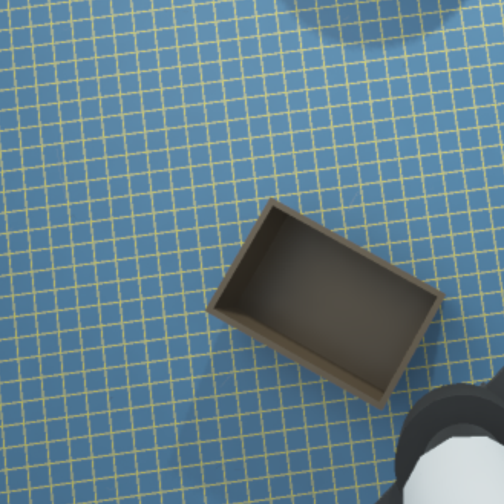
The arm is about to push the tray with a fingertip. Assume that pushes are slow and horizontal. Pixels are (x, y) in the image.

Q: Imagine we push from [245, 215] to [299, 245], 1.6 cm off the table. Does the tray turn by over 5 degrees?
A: Yes.
